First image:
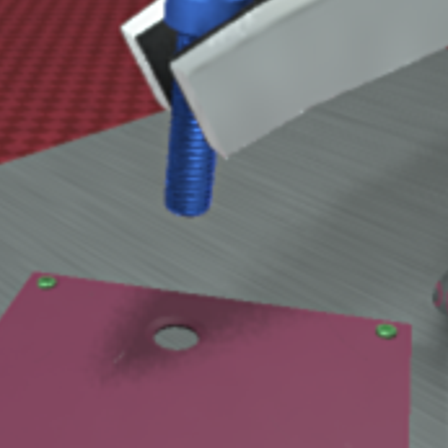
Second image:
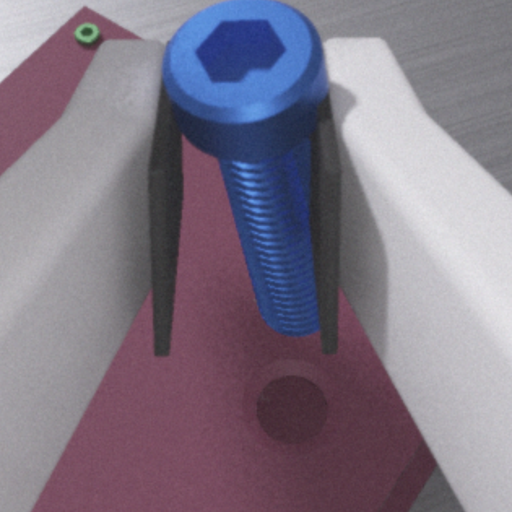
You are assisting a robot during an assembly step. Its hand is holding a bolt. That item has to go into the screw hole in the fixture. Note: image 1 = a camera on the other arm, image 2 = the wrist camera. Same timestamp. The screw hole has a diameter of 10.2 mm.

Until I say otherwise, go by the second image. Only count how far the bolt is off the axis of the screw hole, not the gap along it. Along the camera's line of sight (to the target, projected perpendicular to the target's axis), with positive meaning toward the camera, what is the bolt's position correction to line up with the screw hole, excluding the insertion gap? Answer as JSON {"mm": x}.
{"mm": -1.5}

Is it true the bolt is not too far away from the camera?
Yes

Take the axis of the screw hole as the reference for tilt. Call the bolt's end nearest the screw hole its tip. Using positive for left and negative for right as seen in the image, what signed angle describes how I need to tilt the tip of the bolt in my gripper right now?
8°

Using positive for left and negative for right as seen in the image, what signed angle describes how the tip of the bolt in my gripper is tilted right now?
-8°

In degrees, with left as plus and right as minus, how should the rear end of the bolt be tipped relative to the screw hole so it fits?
-8°
